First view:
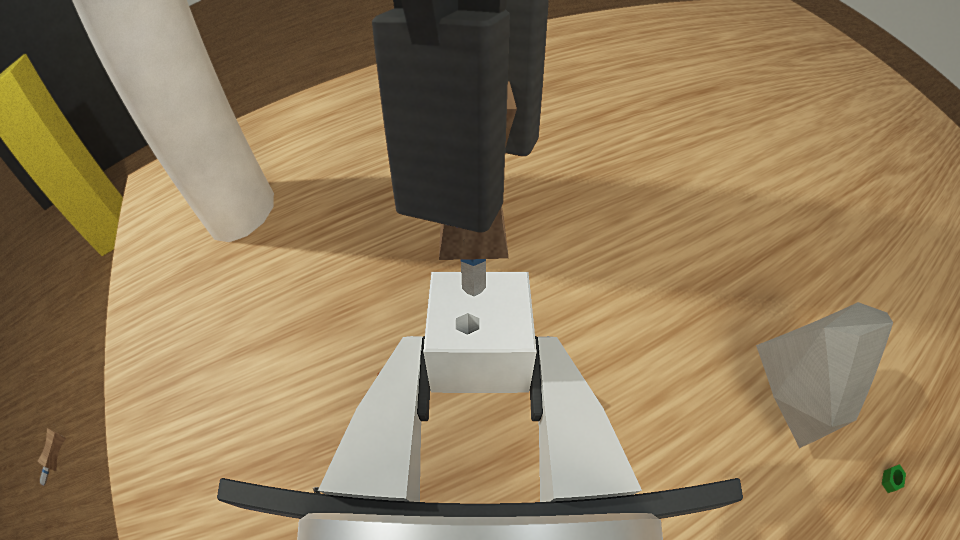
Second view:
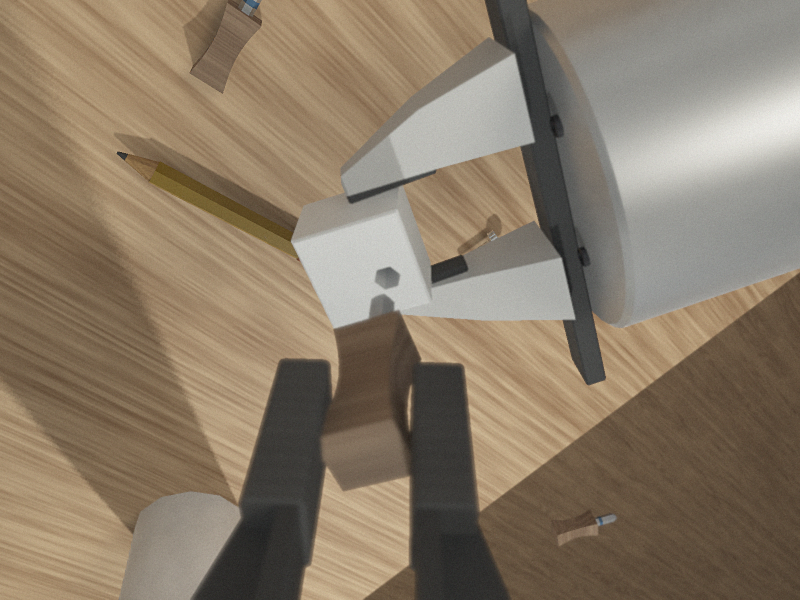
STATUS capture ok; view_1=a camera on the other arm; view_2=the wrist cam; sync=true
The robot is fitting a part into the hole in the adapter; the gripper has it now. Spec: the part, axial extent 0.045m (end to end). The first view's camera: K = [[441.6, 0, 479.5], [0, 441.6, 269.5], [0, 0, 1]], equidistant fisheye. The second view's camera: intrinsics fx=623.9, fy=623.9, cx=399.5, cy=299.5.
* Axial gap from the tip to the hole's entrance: 11.7 mm
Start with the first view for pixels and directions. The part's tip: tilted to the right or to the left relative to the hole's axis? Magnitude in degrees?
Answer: 0°
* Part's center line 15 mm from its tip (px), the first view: (473, 238)
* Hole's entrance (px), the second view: (387, 278)
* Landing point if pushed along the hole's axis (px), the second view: (385, 272)
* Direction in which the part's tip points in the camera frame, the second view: [0.03, -0.55, 0.83]
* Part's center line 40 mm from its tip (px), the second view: (368, 433)
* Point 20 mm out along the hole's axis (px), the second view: (383, 328)
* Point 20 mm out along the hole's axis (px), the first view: (465, 263)
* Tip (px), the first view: (473, 290)
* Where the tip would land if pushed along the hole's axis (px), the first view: (474, 323)
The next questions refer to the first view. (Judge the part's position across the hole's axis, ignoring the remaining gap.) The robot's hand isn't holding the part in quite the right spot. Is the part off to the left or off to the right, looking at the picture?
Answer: It's off to the right.
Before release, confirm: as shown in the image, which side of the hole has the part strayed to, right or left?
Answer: Right
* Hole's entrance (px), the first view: (467, 323)
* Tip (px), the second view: (382, 300)
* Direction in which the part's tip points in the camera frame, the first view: [0.00, 0.72, 0.70]
